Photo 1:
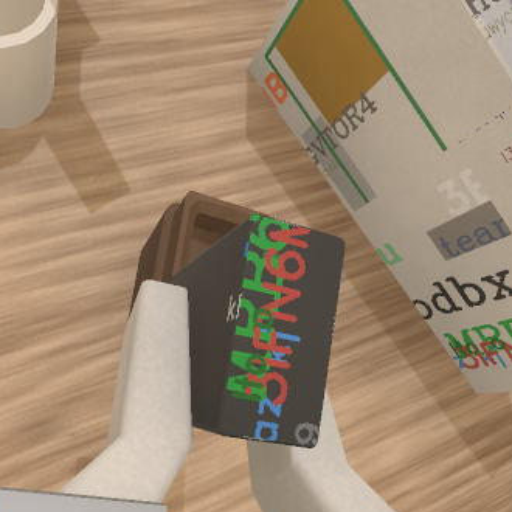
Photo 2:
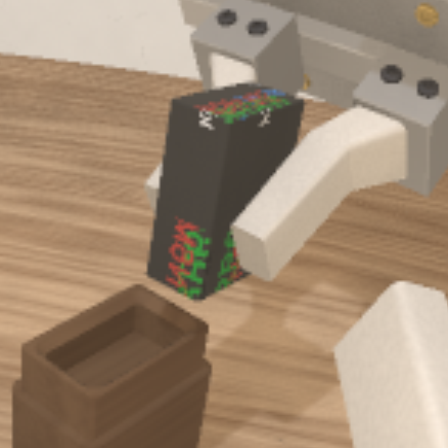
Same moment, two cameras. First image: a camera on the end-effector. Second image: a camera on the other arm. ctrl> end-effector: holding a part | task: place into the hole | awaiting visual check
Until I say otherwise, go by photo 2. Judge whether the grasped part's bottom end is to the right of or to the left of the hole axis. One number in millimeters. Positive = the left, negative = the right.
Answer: -16.5
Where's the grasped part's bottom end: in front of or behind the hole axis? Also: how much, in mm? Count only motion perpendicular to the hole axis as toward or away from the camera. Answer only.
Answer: Behind, 11.9 mm
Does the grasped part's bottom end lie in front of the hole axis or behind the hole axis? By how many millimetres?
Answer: Behind, 11.9 mm
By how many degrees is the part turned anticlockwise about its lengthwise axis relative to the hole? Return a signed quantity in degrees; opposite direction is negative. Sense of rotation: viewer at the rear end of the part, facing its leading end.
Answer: +2
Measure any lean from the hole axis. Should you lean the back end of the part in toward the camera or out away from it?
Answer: toward
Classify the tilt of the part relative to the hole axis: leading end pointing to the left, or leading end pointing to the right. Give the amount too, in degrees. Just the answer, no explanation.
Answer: Left, 2°
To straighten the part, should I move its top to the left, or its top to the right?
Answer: Top to the left
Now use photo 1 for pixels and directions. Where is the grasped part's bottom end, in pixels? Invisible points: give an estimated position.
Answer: (193, 350)
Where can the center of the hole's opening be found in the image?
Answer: (219, 274)
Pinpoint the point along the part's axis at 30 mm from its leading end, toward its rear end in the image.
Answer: (265, 336)
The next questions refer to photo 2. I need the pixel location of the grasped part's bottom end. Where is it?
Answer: (210, 269)
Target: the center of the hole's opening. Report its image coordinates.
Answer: (117, 335)
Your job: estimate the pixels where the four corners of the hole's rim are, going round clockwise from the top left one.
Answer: (42, 347), (138, 294), (189, 325), (93, 383)
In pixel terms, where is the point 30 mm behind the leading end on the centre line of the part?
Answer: (236, 125)
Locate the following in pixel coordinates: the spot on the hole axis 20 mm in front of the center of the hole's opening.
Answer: (125, 247)
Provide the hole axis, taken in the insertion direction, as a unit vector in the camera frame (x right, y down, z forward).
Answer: [-0.05, 0.78, 0.63]
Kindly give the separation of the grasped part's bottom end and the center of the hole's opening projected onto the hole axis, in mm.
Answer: 10.1 mm
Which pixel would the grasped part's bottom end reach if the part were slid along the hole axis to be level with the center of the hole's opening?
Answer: (204, 310)
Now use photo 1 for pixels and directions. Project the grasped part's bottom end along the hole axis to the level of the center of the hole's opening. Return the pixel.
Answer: (178, 357)
